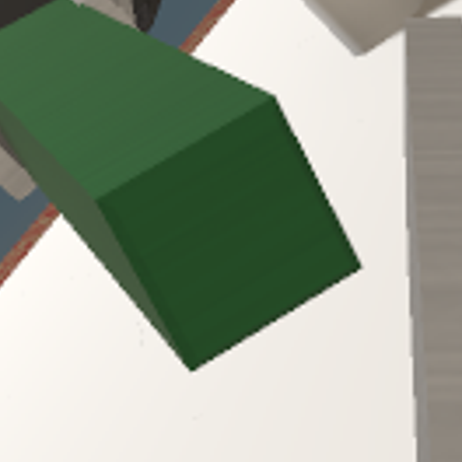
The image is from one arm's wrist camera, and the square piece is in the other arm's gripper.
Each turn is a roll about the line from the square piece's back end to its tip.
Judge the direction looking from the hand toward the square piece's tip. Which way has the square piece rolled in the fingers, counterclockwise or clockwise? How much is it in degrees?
counterclockwise, 15.1°
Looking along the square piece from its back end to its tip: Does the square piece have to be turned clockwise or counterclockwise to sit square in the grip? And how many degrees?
clockwise, 15.1°
